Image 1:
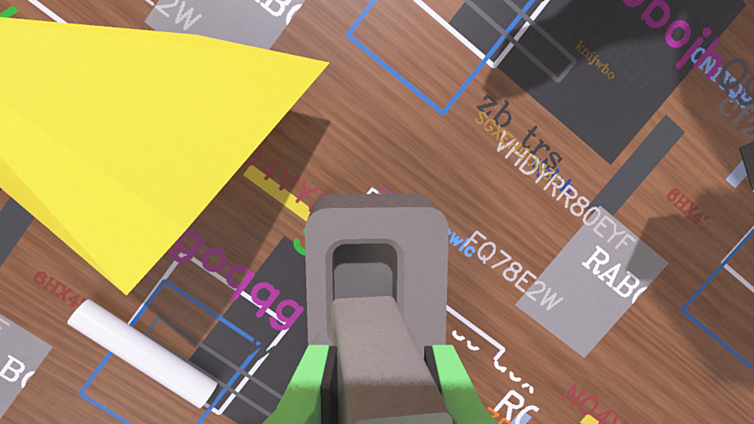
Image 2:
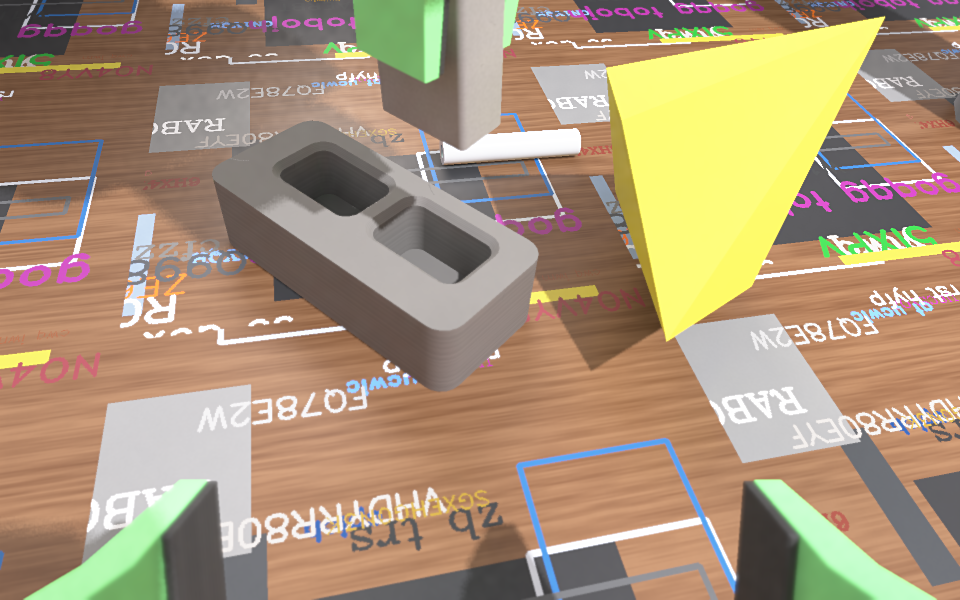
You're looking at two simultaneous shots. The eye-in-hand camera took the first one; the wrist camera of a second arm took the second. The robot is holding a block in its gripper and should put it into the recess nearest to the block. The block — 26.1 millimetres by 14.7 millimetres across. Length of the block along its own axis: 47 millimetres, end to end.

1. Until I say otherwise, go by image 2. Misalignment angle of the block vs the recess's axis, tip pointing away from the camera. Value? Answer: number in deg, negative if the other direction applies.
+4

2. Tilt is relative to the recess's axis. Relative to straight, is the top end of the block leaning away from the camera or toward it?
It leans 4 degrees toward the camera.

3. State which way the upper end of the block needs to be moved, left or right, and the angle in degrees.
Right, 3 degrees

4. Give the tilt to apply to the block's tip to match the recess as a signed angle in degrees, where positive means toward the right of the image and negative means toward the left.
-3°

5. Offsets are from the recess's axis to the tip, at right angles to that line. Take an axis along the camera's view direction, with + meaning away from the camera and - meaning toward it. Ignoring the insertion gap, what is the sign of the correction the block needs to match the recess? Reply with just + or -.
-

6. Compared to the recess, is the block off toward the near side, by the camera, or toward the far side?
Toward the far side, 0.8 mm.

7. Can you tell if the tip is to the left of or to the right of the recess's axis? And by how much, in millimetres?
1.5 mm right

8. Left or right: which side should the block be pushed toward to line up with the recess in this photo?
left
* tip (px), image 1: (363, 350)
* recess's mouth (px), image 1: (365, 294)
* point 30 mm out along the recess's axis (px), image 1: (369, 337)
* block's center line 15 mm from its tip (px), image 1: (372, 383)
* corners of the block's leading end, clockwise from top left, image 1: (331, 298), (395, 295), (394, 398), (333, 403)
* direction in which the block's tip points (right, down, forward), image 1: [-0.15, -0.19, 0.97]
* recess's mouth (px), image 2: (432, 237)
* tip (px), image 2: (441, 115)
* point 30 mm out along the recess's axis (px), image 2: (434, 145)
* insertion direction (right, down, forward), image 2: [-0.07, 0.68, 0.73]
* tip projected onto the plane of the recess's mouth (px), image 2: (437, 235)
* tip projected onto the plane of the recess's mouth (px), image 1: (360, 293)
